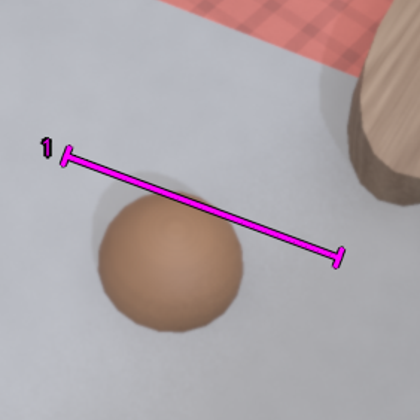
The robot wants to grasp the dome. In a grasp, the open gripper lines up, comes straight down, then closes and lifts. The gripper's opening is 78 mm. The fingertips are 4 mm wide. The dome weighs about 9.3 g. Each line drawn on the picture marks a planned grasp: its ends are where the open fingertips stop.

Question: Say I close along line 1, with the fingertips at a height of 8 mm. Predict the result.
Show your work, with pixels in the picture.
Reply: Open fingertips: (66, 156) and (338, 257)
Way in: clear.
The fingers overlap it by 6 mm from their tips.
They meet a corner or a slope.
That's too steep for friction to hold.
Answer: It slips out as the fingers close.
